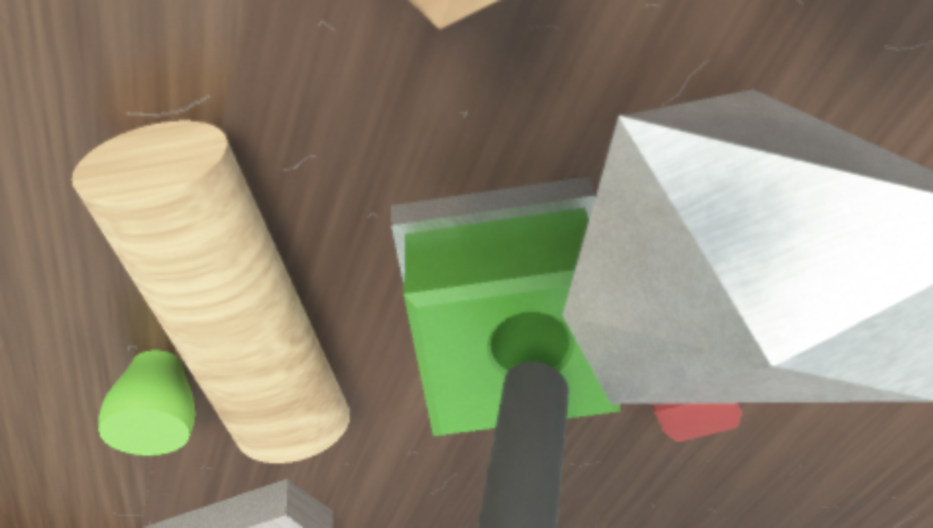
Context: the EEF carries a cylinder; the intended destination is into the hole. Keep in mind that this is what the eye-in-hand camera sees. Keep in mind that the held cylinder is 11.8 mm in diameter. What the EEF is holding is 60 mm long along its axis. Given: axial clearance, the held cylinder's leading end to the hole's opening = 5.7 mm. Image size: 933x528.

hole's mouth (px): (530, 347)
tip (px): (536, 387)
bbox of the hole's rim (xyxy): [490, 314, 569, 378]
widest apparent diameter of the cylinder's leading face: 67 px
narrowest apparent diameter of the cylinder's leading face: 48 px
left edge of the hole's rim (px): (491, 353)
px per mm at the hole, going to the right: 5.5
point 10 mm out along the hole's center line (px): (537, 386)
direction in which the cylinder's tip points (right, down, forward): [0.22, -0.42, 0.88]
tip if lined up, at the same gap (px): (534, 368)
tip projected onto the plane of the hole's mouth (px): (532, 365)
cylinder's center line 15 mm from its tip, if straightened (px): (548, 453)

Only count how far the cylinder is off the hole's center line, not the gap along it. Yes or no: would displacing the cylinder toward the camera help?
Yes

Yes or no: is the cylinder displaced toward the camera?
No

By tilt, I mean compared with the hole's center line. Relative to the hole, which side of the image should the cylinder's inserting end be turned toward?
Left

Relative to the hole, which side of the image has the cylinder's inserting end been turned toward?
Right
